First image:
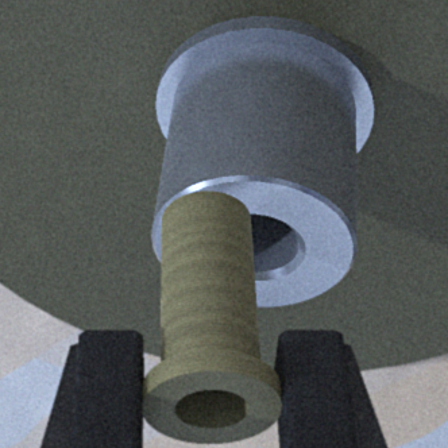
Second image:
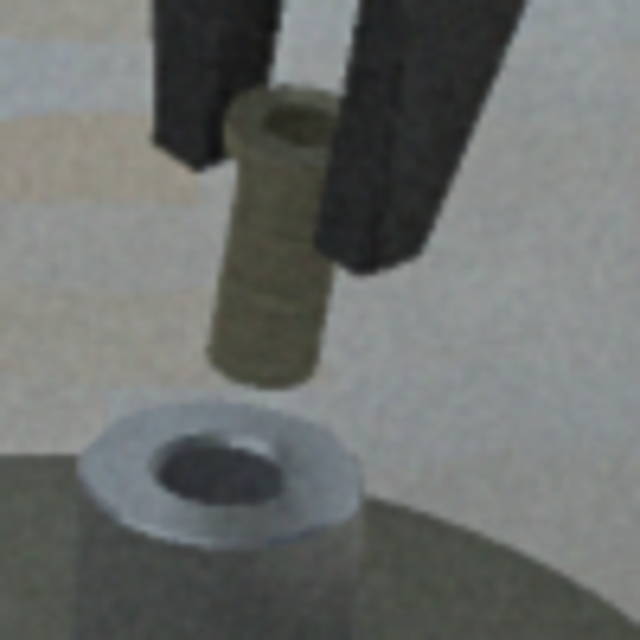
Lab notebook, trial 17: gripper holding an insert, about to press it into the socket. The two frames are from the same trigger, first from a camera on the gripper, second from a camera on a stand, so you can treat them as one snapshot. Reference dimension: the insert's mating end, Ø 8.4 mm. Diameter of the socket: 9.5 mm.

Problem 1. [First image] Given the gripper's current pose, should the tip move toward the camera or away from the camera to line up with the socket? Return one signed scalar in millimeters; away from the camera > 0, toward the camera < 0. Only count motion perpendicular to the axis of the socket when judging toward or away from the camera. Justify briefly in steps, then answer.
The first image: tip at (206, 221), socket at (252, 248)
The second image: tip at (261, 358), socket at (222, 469)
Let g be the gap along the axis, d the offset away from the first image's camera, and s the offset to the right in the first image
s ≈ -4.8 mm
In the first image it looks -2.2 mm out along the axis: 0.78 g + 0.63 d + 0.02 s = -2.2
In the second image it looks 8.4 mm out along the axis: 0.87 g - 0.36 d - 0.34 s = 8.4
Solving: g = 4.2 mm, d = -8.6 mm
=> 8.6
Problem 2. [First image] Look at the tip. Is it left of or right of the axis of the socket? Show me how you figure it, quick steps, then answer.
Tip at (206, 221), socket at (252, 248)
Gap along the axis ≈ 4.2 mm
Pushed straight in, it lands at (210, 188)
Its miss has a component of 48.2 px left
Scale that way ≈ 9.98 px/mm
Offset = 48.2 / 9.98 = 4.8 mm
=> Left
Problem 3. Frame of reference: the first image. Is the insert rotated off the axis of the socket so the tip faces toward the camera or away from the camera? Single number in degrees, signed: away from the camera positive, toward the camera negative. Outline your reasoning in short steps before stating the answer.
If it were straight, the insert would be seen about 50° from end-on
It's seen about 49° from end-on
Its back end leans 50 - 49 = 1° toward the camera, so its tip points away from the camera
=> 1
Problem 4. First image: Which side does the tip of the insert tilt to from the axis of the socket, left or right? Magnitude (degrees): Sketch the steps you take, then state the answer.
Tip at (206, 221)
20 mm back along its center line: (211, 406)
If it were straight, that would be at (183, 406)
The difference has a component of 27.7 px right
At about 12.27 px/mm, that's 27.7 / 12.27 = 2.3 mm
Its back end leans asin(2.3 / 20) = 7° that way, so its tip points left
=> Left, 7 degrees
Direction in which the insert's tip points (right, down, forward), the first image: [0.00, -0.74, 0.67]
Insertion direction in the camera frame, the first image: [0.11, -0.75, 0.65]
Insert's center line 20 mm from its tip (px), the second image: (303, 129)
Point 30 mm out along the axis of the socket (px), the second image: (247, 104)
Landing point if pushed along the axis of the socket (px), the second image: (258, 408)
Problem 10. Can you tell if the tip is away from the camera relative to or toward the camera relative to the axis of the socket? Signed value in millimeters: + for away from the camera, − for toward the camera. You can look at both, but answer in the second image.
9.6
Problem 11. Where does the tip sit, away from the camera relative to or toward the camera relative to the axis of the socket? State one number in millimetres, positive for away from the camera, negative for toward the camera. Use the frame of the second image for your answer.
9.6
